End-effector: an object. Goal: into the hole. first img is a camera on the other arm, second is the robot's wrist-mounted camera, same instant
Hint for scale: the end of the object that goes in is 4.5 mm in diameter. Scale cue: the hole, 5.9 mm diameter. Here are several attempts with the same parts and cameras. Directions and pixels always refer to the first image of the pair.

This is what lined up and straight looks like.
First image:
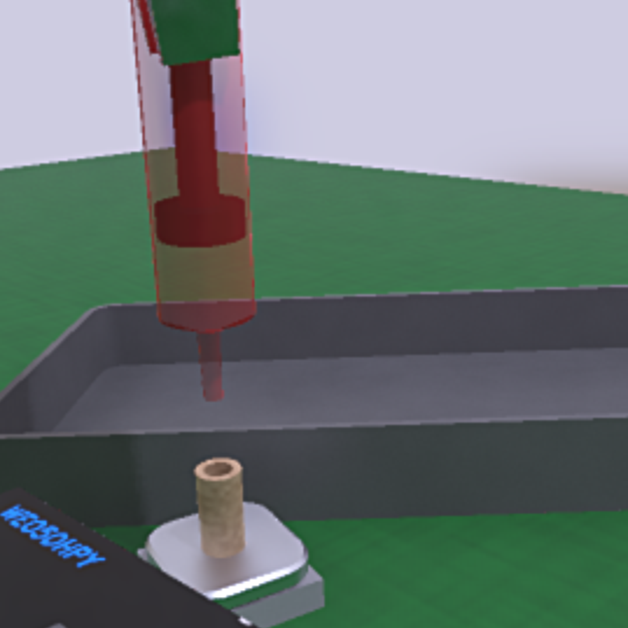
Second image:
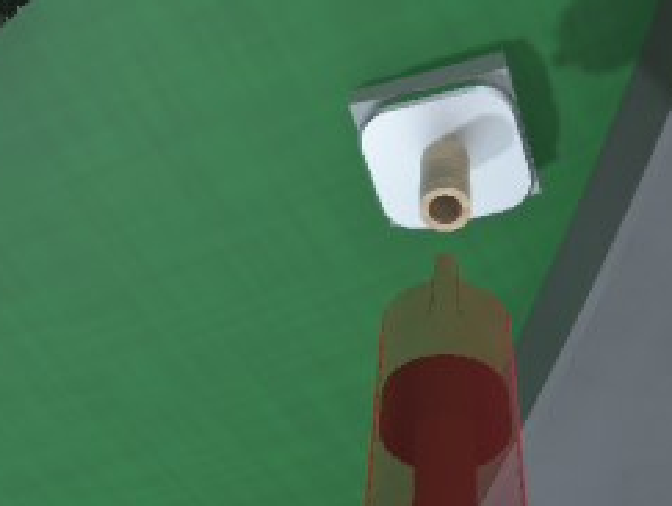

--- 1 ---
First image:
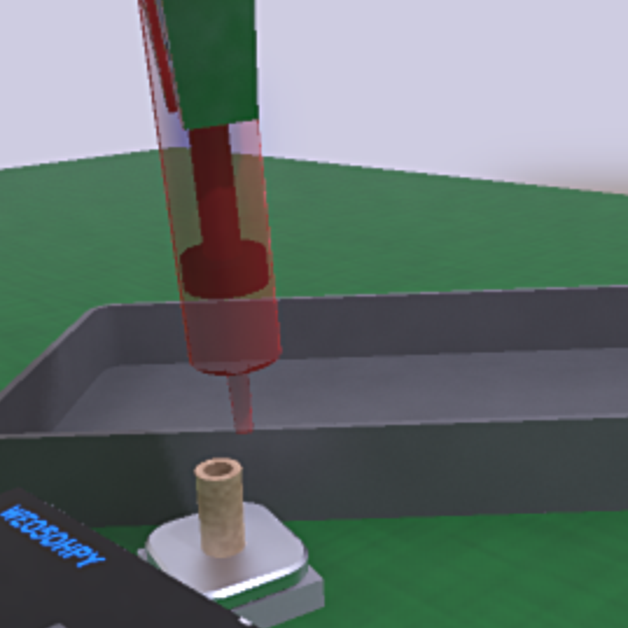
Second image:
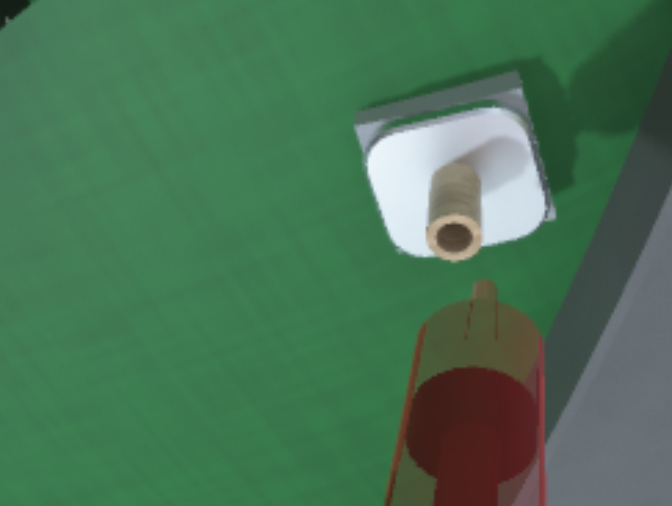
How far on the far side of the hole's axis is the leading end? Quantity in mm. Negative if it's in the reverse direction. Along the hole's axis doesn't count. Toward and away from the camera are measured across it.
5.7
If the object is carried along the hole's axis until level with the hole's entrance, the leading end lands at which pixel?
[245, 453]
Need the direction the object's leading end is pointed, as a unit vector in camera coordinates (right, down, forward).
[0.04, 0.90, 0.43]

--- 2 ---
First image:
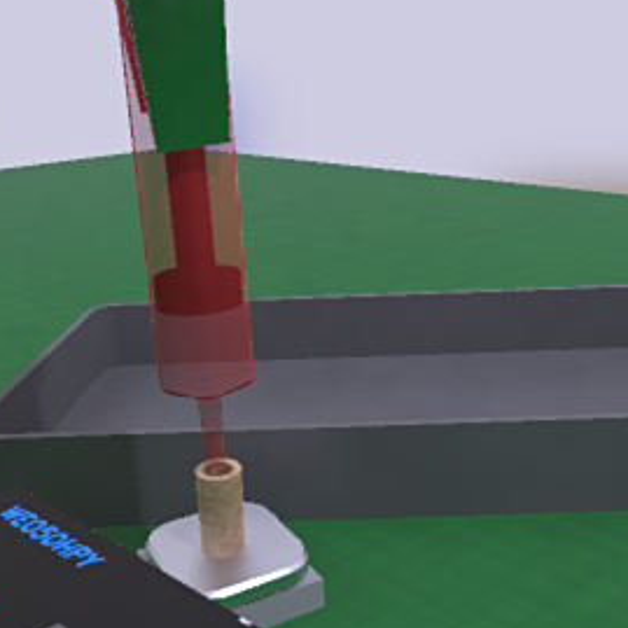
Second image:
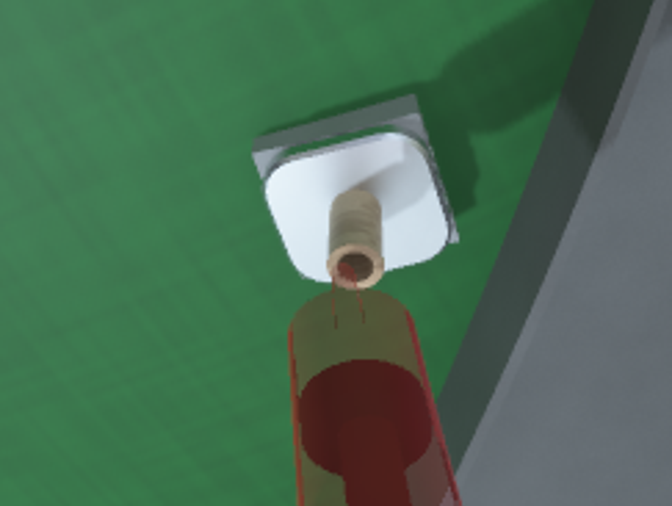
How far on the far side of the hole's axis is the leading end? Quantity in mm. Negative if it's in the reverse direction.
-2.1
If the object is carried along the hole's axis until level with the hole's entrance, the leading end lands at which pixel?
[216, 474]
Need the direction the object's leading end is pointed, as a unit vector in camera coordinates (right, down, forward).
[0.04, 0.96, 0.28]

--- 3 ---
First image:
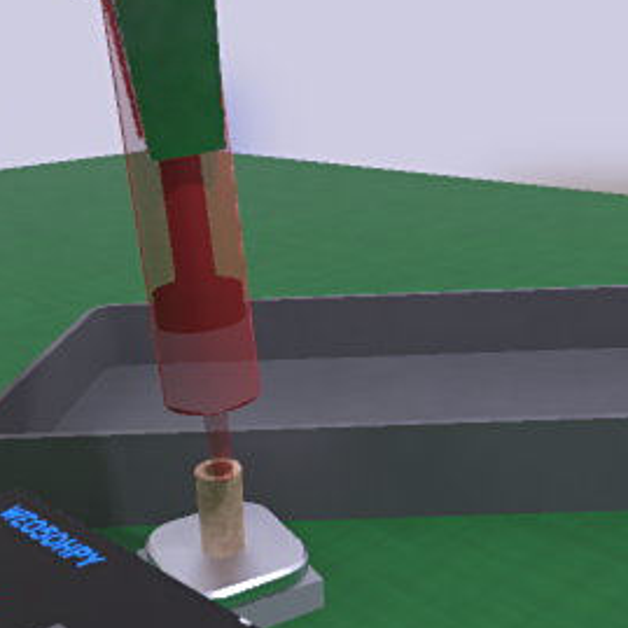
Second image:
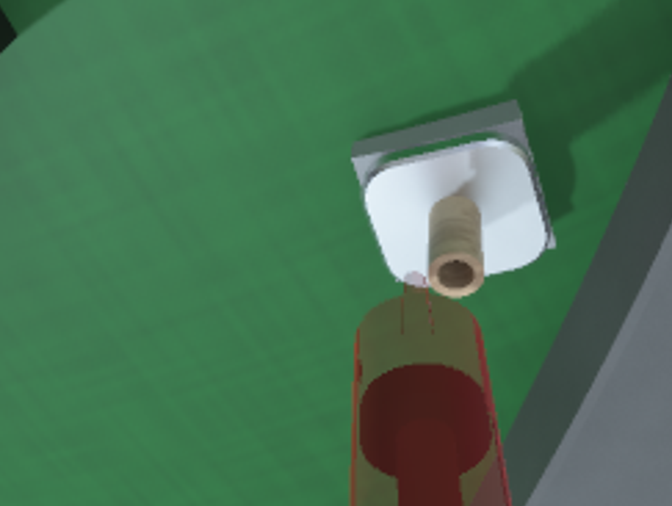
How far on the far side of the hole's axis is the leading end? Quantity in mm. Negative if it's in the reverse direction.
-6.4
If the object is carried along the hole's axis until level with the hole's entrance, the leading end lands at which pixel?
[224, 484]
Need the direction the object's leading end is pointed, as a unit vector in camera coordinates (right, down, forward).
[0.07, 0.94, 0.32]

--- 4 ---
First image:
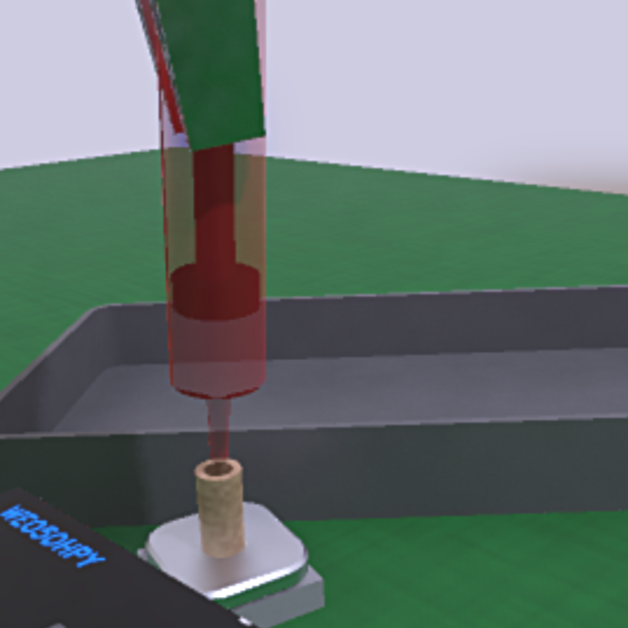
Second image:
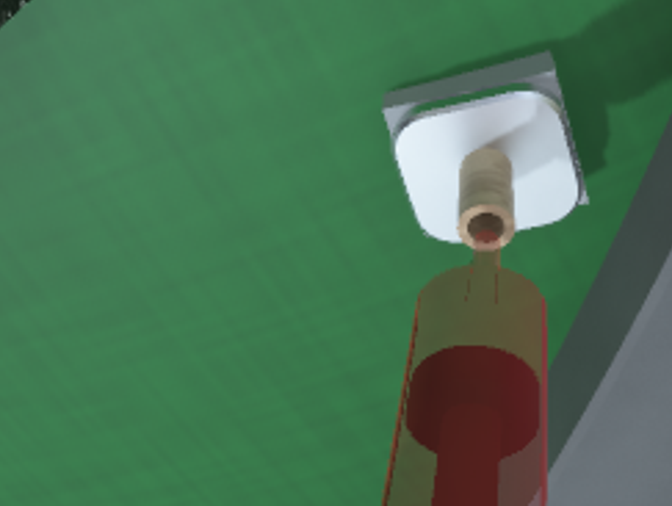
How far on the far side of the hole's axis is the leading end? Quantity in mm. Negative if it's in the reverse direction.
0.2
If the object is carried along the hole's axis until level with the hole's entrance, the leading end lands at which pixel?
[220, 468]
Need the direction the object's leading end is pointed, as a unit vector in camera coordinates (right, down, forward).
[-0.05, 0.92, 0.39]
